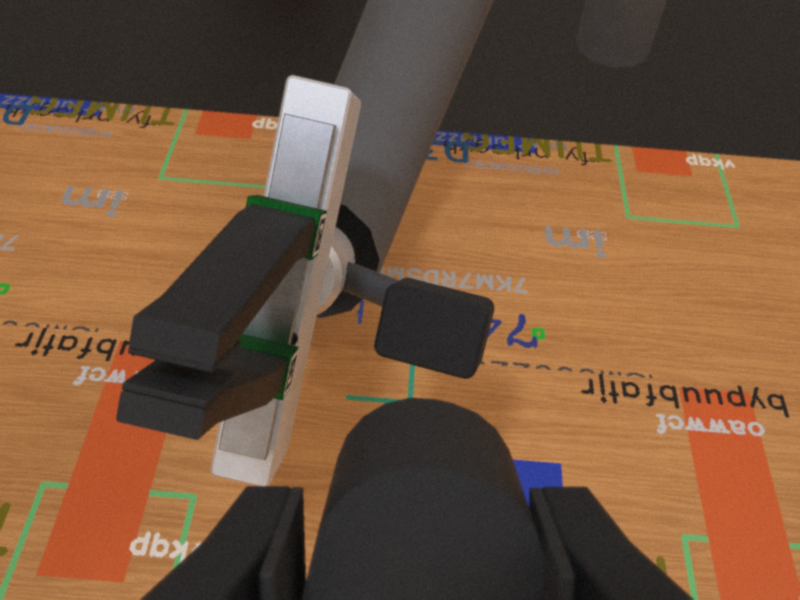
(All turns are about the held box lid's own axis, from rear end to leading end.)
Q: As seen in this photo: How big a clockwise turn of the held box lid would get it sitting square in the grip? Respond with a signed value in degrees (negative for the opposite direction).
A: -13.6

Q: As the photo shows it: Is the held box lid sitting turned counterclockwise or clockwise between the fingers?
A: clockwise
